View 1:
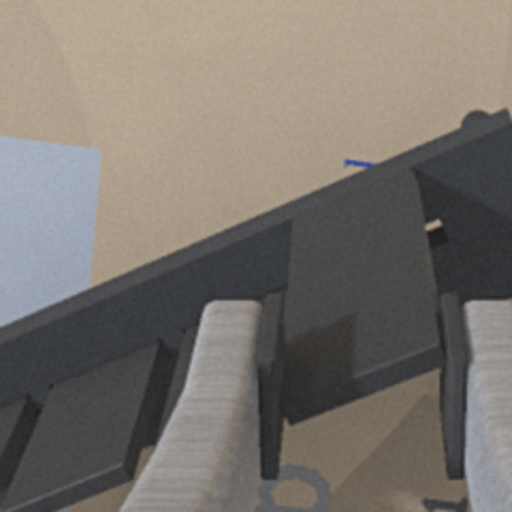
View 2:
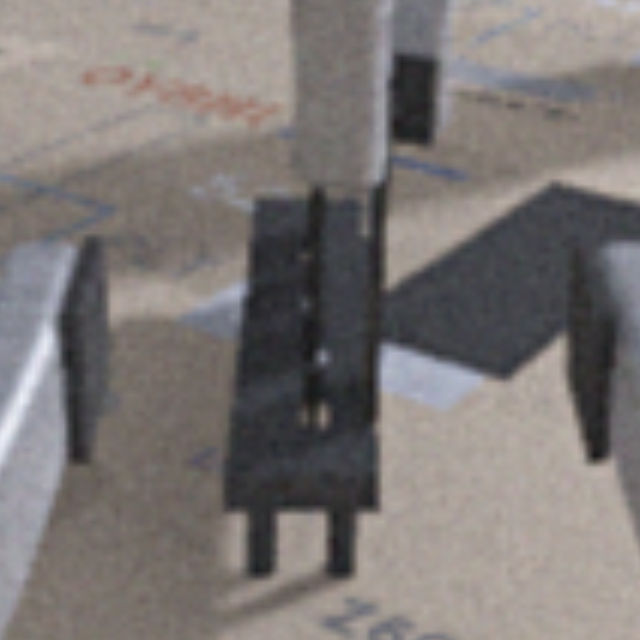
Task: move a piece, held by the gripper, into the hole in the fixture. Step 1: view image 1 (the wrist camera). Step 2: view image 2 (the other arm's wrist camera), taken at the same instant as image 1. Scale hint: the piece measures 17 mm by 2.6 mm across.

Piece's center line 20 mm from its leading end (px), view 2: [375, 284]
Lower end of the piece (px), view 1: [355, 199]

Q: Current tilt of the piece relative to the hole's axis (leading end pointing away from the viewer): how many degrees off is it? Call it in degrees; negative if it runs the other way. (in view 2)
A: 1

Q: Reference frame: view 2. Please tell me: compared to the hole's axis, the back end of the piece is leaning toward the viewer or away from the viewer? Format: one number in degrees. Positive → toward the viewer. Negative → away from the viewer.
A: 1

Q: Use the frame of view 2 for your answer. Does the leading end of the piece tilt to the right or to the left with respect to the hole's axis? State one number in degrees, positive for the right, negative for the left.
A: 0
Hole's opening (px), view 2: [313, 397]
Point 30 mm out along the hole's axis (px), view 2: [317, 225]
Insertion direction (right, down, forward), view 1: [0.00, -0.35, 0.94]
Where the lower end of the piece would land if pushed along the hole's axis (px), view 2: [370, 399]
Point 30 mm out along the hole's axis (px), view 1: [387, 362]
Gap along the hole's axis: 0 mm
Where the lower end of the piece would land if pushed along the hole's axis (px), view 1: [355, 198]

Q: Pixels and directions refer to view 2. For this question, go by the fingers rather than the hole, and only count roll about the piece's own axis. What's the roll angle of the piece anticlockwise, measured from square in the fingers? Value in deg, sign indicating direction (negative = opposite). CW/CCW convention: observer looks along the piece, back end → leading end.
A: 23
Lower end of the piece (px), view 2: [370, 397]
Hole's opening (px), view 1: [383, 256]

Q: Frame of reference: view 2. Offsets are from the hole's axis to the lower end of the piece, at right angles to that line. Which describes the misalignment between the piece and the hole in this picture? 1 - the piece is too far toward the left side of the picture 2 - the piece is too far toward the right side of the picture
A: 2

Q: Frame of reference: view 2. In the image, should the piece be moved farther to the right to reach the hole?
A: No
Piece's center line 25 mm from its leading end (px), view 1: [358, 275]

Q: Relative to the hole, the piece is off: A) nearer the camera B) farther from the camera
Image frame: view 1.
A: A

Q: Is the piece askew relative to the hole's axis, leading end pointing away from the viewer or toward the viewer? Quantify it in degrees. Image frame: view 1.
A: 1 deg away
